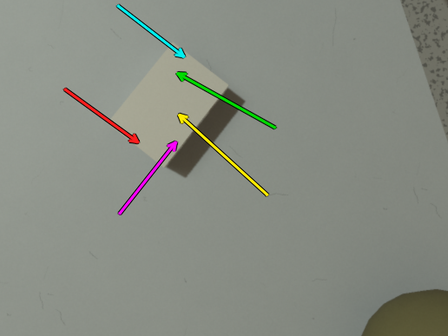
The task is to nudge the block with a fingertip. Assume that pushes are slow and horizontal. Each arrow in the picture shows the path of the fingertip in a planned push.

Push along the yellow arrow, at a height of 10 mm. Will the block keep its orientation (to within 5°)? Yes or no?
Yes
